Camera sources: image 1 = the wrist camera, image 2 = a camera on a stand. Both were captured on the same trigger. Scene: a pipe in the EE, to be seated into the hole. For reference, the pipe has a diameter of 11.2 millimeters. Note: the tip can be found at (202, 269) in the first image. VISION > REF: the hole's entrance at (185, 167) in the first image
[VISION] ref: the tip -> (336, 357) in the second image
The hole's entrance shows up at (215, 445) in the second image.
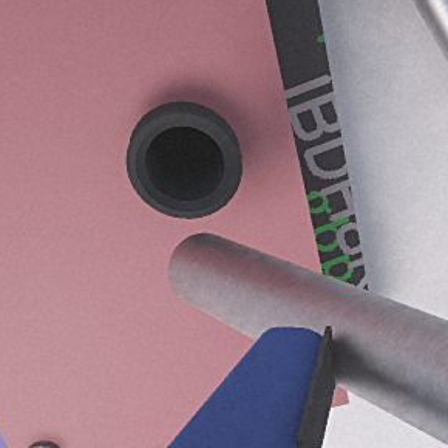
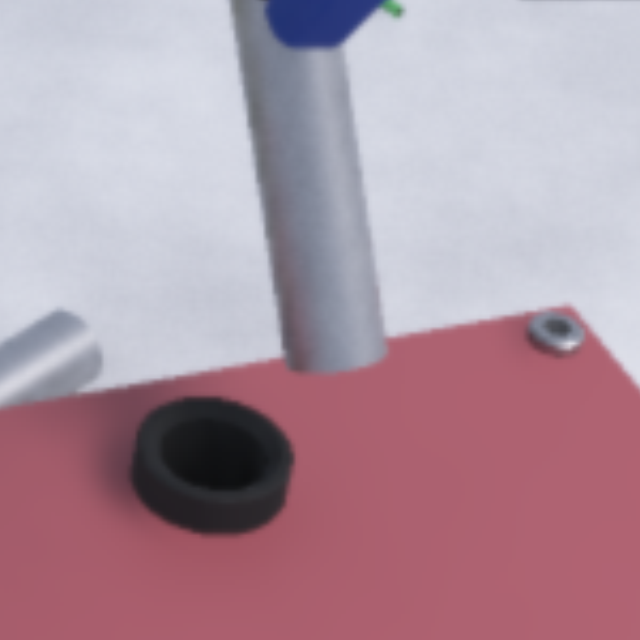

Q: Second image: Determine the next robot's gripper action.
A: Swing the pipe's rear end 20° right and 22° towards the camera, pivoting on its tip. Move the pipe 10.8 mm left and 6.4 mm towards the camera. Then guide it straight in.
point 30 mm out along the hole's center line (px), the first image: (179, 247)
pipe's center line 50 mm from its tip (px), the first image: (423, 369)
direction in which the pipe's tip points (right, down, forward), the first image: [-0.63, -0.26, 0.73]
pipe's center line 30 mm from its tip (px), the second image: (296, 90)
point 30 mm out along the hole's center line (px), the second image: (257, 231)
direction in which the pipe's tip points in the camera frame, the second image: [0.19, 0.96, 0.22]
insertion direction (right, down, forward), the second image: [-0.04, 0.77, 0.63]
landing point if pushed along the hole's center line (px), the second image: (319, 430)
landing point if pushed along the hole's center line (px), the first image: (203, 240)

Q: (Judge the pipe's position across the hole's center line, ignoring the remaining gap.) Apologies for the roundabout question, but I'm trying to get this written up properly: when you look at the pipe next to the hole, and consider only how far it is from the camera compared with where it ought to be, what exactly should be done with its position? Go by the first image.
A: Move it closer to the camera
